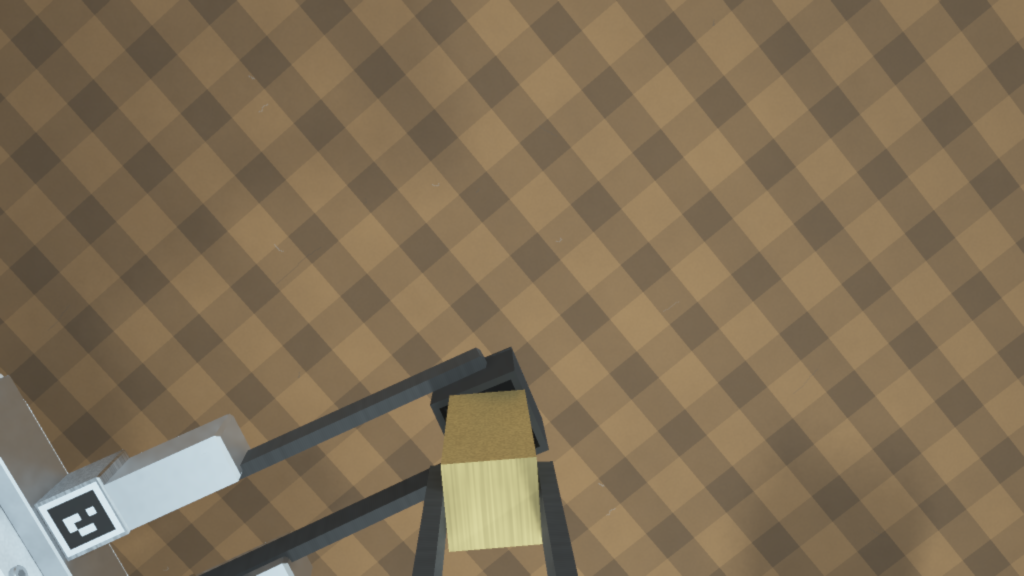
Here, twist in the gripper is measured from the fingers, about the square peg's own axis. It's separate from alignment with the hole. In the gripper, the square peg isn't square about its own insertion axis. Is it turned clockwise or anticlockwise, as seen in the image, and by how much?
anticlockwise, 3°
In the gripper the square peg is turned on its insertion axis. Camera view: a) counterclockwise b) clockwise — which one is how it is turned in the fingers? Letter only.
a
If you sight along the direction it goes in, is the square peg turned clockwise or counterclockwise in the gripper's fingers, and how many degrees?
Counterclockwise, 3 degrees
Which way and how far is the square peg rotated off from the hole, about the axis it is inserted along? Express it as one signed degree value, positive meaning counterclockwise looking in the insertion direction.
-18°
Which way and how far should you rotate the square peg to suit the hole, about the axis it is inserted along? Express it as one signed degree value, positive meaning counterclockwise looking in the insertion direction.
+18°
